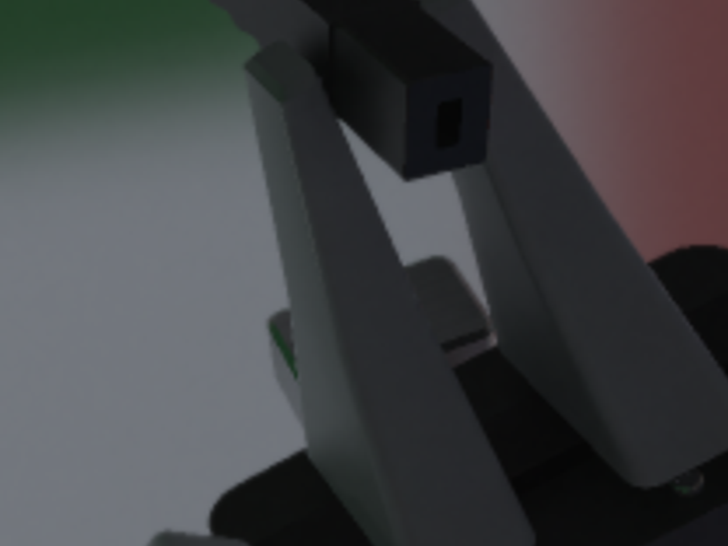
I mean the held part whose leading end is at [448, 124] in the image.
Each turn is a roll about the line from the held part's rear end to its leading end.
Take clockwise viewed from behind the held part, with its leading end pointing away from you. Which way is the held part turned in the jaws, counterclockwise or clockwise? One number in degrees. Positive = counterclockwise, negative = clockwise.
20
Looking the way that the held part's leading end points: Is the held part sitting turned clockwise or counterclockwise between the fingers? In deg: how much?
counterclockwise, 20°
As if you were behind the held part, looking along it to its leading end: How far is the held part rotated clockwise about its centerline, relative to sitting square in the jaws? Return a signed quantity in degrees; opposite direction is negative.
-20
